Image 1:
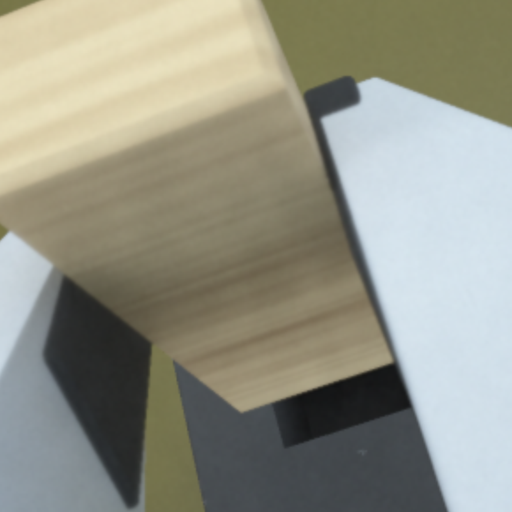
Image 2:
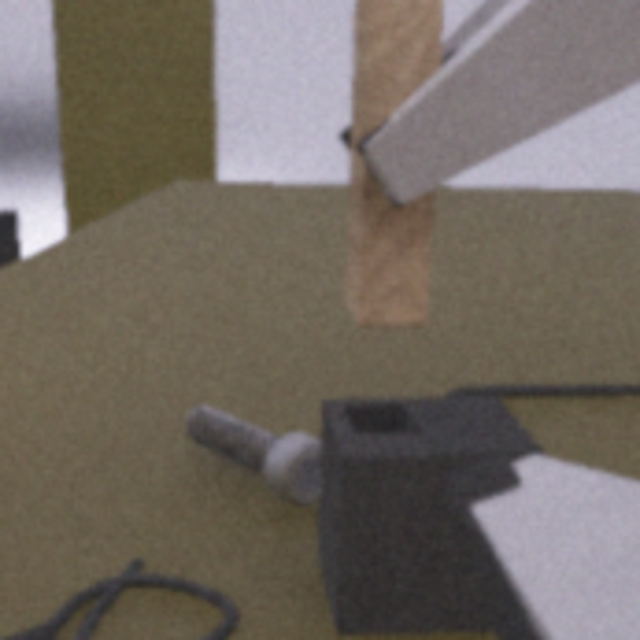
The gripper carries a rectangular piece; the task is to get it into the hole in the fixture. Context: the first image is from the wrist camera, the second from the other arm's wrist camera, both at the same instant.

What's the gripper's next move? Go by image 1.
It's lined up and straight, so push it straight in.
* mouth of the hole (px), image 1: (338, 375)
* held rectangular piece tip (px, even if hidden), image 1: (306, 331)
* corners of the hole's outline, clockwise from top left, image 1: (257, 350), (390, 305), (425, 403), (284, 448)
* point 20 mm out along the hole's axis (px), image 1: (317, 347)
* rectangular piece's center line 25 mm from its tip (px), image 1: (269, 279)
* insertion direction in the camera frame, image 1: [0.29, 0.49, 0.82]
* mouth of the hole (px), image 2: (380, 418)
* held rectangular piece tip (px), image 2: (384, 316)
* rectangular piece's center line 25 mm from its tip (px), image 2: (388, 226)
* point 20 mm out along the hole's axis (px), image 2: (383, 351)
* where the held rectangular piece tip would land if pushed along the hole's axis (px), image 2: (380, 418)
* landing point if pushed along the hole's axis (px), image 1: (339, 375)
